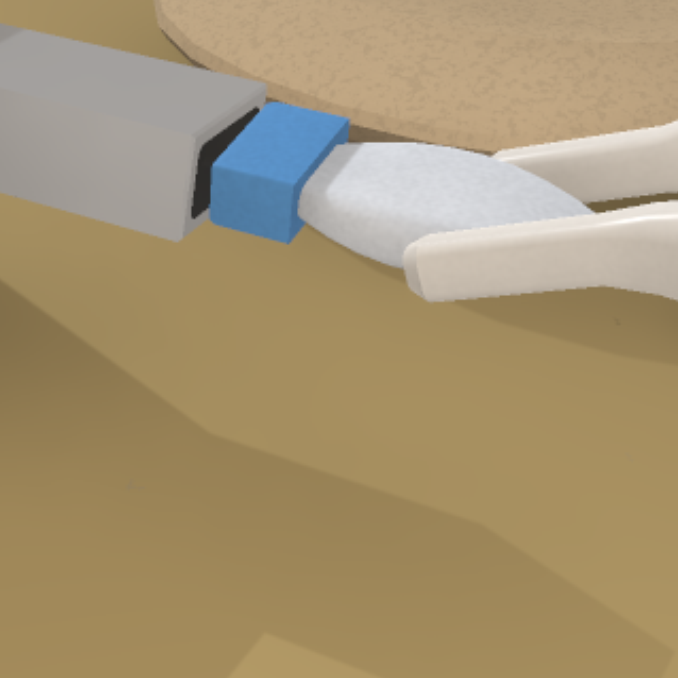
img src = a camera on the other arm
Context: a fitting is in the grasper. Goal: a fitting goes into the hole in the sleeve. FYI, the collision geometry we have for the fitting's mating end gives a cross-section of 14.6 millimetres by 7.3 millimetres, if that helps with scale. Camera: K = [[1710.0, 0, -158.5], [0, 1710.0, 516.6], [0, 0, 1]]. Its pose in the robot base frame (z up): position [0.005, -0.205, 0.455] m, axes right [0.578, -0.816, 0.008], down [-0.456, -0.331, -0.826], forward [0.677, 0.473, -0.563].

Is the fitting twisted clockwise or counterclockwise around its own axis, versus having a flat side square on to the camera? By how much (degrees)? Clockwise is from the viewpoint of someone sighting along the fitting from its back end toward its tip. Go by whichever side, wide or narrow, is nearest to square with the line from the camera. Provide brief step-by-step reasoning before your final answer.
Across its tip, its midline runs from [237, 188] to [240, 132]
Square to the camera, that would run from [229, 192] to [248, 128]
So it's rolled about 34° counterclockwise
Answer: counterclockwise, 34°

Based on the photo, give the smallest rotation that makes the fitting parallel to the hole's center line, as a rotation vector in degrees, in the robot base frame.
[0, 0, -1]

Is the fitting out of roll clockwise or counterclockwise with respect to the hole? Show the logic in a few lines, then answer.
Across its tip, its midline runs from [237, 188] to [240, 132]
Matched to the hole, that would run from [234, 191] to [243, 130]
So it's rolled about 11° counterclockwise
Answer: counterclockwise

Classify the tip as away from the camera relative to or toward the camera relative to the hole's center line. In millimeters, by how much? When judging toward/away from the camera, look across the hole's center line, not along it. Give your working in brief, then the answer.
Tip at [238, 160], hole at [225, 162]
Gap along the axis ≈ 7.7 mm
Pushed straight in, it lands at [173, 144]
Its miss has a component of 55.0 px toward the camera
Scale that way ≈ 3.17 px/mm
Offset = 55.0 / 3.17 = 17.4 mm
Answer: toward, 17.4 mm

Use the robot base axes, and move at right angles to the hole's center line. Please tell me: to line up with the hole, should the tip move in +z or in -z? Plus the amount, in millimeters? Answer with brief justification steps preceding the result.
Move down in the image ≈ 0.5 mm, along [-0.40, 0.00, -0.92]
Move away from the camera ≈ 17.3 mm, along [0.92, 0.00, -0.40]
z: 0.5 × -0.92 + 17.3 × -0.4 = -7.4 mm
Answer: -z, 7.4 mm

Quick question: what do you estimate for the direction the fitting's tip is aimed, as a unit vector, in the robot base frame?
[-0.01, 1.00, 0.00]

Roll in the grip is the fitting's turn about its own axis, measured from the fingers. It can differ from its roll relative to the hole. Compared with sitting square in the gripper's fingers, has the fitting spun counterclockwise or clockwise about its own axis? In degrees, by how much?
counterclockwise, 7°

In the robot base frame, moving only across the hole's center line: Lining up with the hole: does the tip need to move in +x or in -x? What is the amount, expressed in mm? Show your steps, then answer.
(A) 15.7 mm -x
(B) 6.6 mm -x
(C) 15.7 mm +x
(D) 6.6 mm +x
Move down in the image ≈ 0.5 mm, along [-0.40, 0.00, -0.92]
Move away from the camera ≈ 17.3 mm, along [0.92, 0.00, -0.40]
x: 0.5 × -0.4 + 17.3 × 0.92 = 15.7 mm
Answer: C

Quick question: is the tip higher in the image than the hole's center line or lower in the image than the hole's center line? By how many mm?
higher, 0.5 mm

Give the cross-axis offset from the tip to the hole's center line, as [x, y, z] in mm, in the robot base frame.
[15.7, 0.0, -7.3]

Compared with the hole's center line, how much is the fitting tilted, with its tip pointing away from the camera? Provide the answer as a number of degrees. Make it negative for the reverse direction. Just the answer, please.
-1
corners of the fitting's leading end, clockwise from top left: [268, 101], [264, 157], [208, 221], [212, 164]
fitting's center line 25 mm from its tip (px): [470, 217]
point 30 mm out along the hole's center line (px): [477, 225]
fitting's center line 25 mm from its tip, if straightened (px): [469, 218]
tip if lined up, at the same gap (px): [287, 177]
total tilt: 1°
